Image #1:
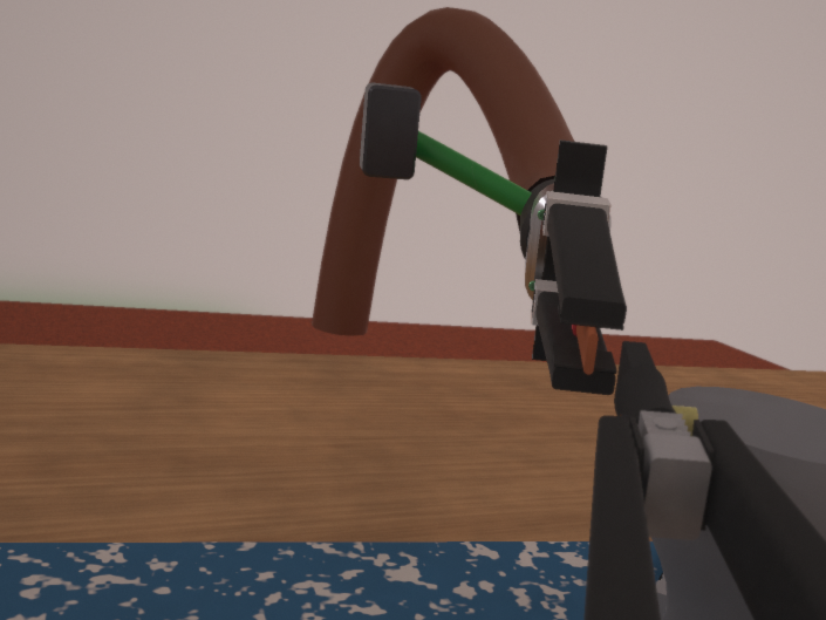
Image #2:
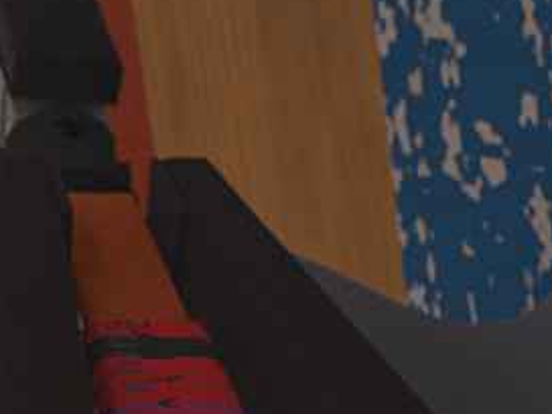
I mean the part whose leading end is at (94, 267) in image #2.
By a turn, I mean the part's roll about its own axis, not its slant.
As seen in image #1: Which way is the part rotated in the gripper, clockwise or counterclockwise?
Clockwise
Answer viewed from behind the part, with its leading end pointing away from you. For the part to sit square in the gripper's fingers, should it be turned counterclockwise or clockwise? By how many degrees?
Counterclockwise, 3 degrees
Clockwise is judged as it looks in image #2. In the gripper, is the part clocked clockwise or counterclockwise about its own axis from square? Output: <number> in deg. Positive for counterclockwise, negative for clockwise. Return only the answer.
+3
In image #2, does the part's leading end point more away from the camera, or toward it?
Toward
